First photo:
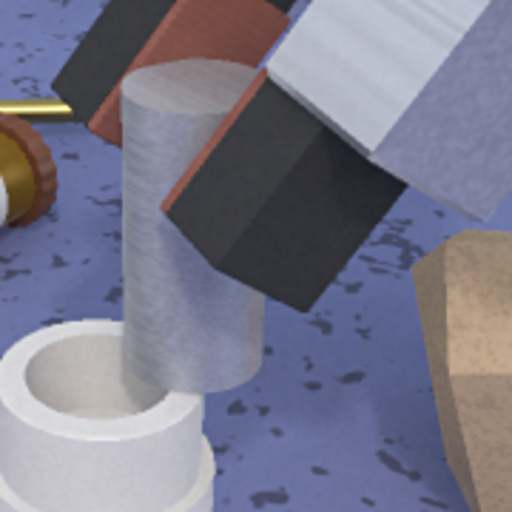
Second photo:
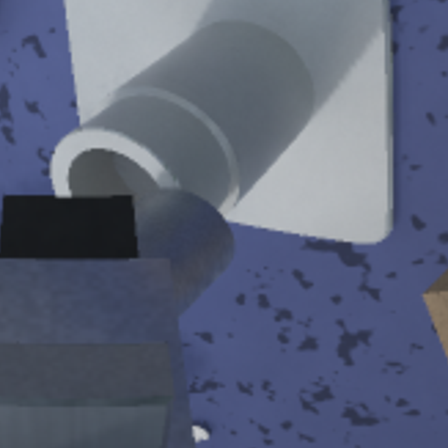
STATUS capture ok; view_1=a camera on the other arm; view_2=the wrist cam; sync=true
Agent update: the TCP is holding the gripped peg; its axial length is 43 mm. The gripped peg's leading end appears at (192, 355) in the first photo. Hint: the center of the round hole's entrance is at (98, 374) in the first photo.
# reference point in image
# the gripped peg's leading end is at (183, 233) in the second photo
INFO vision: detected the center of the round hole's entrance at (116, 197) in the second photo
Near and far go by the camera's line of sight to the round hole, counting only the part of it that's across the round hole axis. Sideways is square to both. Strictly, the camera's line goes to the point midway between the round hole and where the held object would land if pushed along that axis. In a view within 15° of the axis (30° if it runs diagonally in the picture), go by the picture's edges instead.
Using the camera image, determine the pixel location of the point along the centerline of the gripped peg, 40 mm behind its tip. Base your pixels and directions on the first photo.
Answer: (195, 107)

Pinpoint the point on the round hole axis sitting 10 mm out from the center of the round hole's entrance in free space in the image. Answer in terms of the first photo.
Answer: (98, 317)

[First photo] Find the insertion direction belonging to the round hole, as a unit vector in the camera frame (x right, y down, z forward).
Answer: [0.05, 0.89, 0.45]

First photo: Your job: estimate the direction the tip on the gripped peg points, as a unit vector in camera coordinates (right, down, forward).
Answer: [0.06, 0.91, 0.42]

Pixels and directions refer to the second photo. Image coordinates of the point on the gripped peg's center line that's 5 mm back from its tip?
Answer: (168, 247)

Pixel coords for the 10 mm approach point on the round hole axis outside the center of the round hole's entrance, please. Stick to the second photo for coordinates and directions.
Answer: (83, 223)

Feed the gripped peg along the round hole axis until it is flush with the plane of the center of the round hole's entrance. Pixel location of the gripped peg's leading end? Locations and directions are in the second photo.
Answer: (184, 232)

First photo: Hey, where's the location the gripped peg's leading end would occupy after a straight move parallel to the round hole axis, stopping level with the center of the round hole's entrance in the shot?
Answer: (192, 357)

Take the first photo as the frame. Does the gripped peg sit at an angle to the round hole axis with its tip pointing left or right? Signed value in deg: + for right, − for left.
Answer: +1

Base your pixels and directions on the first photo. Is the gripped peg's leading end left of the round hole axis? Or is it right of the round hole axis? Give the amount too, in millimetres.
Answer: Right, 13.7 mm

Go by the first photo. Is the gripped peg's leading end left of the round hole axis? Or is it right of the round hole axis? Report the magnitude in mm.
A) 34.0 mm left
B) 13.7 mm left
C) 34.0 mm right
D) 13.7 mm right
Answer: D

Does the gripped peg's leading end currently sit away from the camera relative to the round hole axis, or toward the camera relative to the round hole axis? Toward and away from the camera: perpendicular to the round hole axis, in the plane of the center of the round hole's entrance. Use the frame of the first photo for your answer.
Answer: Away

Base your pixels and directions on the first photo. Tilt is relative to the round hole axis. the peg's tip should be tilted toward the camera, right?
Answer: no
